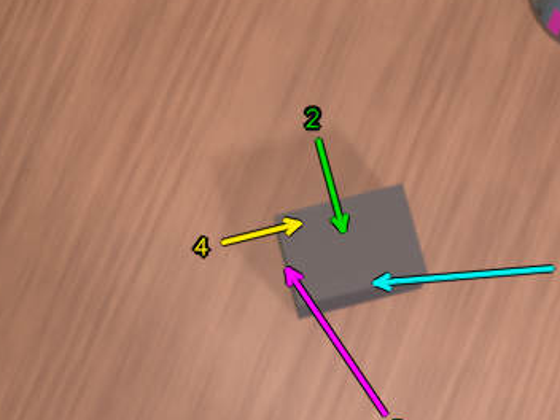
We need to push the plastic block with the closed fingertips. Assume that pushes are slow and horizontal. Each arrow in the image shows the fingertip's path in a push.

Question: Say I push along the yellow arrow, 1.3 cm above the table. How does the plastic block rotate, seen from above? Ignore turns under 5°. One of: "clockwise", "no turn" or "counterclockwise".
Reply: clockwise
